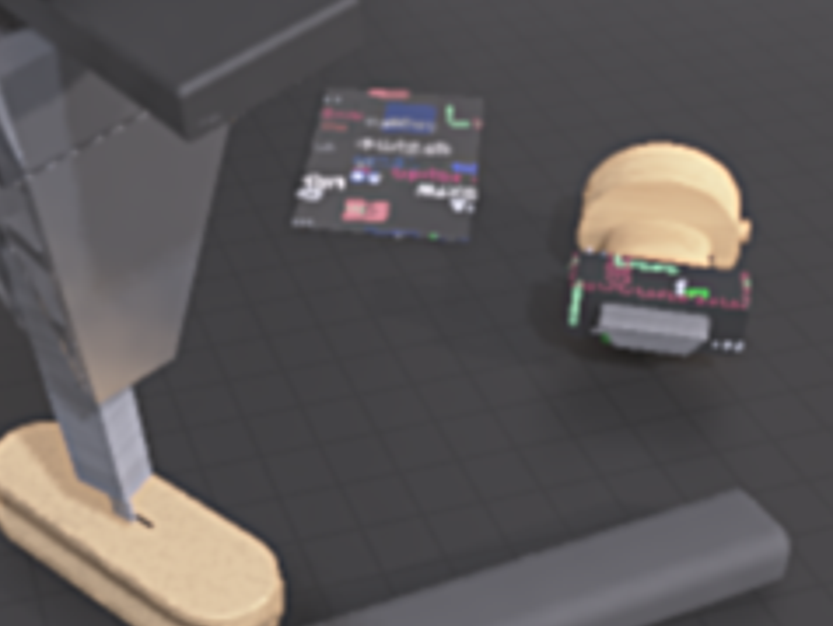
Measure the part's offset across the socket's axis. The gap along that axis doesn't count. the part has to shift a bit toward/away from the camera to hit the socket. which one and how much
away, 3.3 mm
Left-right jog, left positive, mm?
-2.9 mm
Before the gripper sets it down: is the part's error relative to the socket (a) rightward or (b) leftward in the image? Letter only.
b
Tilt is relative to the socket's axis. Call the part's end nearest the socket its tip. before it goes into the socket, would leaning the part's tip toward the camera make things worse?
no
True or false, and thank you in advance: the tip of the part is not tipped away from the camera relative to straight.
False
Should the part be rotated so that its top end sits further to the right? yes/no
yes
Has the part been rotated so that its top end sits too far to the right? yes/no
no
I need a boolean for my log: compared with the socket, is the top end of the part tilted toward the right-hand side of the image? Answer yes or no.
no
